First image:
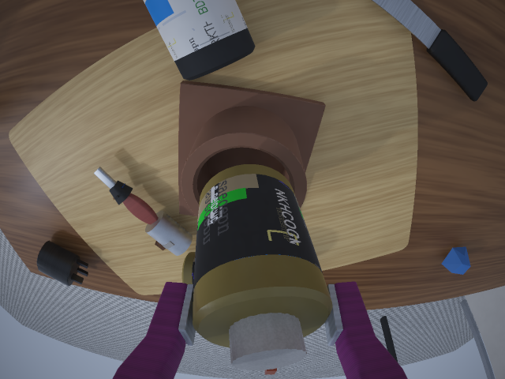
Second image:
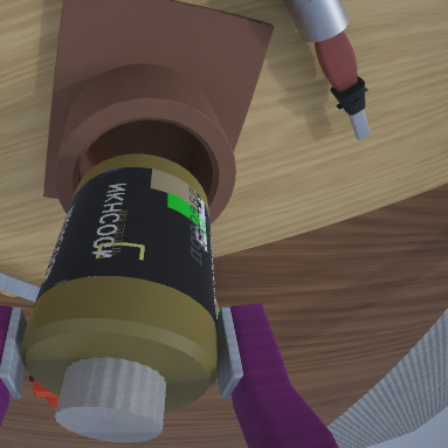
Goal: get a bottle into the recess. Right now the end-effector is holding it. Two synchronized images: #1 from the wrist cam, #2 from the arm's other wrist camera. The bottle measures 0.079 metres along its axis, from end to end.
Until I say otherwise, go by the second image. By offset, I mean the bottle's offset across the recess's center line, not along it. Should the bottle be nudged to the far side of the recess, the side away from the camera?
No

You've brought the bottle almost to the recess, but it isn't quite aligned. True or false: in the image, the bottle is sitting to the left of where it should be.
True

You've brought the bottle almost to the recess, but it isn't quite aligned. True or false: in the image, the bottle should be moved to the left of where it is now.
False

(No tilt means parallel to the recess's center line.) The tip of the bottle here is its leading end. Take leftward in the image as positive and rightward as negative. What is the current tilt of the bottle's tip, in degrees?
-7.2°

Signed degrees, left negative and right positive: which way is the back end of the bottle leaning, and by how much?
-7.2°

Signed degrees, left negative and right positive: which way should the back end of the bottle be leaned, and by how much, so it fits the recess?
+7.2°
